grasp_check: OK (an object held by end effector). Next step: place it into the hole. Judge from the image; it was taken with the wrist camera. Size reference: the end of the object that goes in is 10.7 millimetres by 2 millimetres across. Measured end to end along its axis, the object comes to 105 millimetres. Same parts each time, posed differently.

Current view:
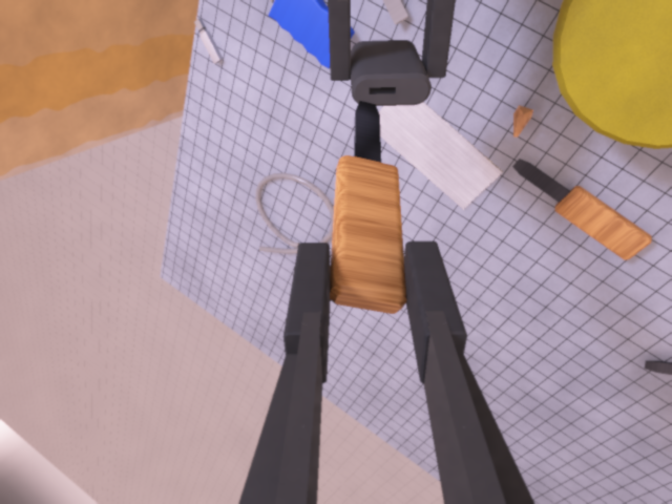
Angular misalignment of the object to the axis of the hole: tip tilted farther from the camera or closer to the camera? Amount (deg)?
closer, 12°

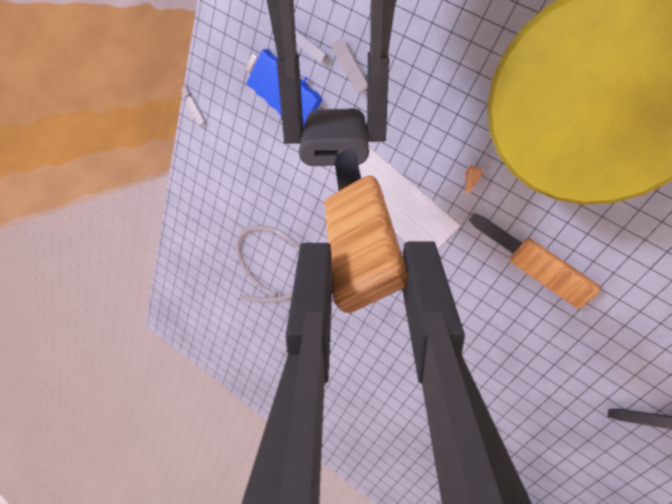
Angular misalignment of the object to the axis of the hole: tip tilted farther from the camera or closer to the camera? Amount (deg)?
closer, 3°
